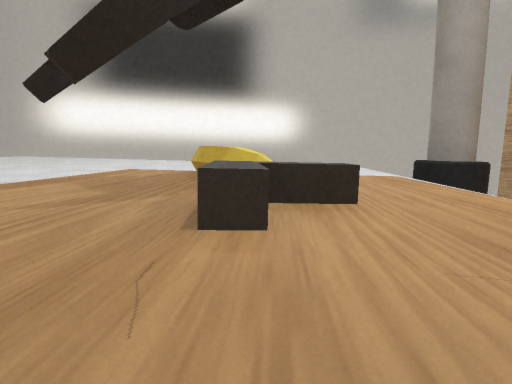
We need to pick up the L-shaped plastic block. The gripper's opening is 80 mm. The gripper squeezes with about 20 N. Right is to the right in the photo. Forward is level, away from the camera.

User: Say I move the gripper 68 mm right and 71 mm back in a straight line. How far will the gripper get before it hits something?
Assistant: All the way
